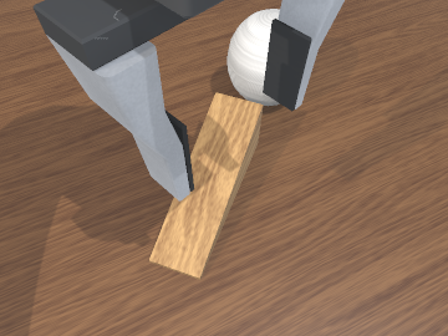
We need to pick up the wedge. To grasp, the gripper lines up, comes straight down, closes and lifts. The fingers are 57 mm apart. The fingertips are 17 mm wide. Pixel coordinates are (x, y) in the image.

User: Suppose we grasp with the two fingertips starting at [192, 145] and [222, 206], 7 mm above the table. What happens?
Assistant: A finger hits the wedge on the way in.
